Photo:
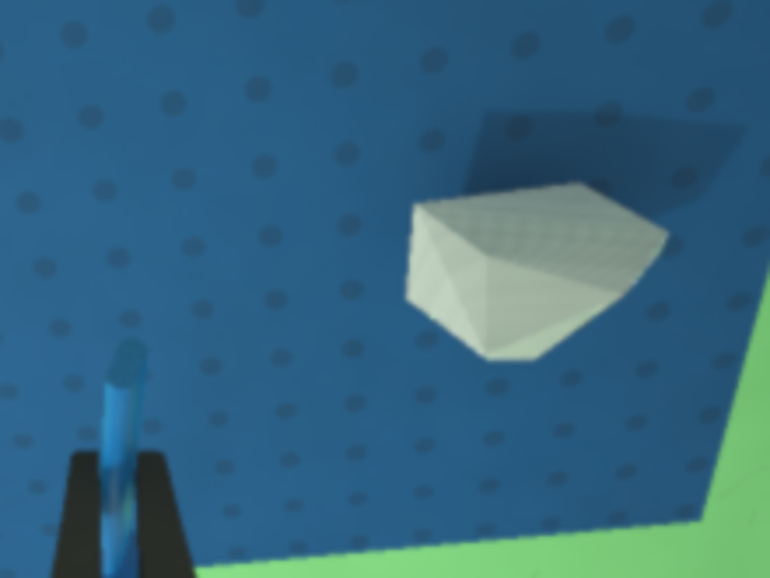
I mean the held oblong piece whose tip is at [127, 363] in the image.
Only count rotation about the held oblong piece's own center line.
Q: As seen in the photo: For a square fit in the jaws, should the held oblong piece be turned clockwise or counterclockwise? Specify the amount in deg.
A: counterclockwise, 19°
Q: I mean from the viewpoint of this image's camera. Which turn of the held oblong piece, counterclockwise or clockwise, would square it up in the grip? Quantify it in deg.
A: counterclockwise, 19°
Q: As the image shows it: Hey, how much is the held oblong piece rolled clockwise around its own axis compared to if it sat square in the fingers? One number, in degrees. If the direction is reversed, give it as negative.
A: 19
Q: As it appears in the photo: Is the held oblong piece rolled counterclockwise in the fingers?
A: no
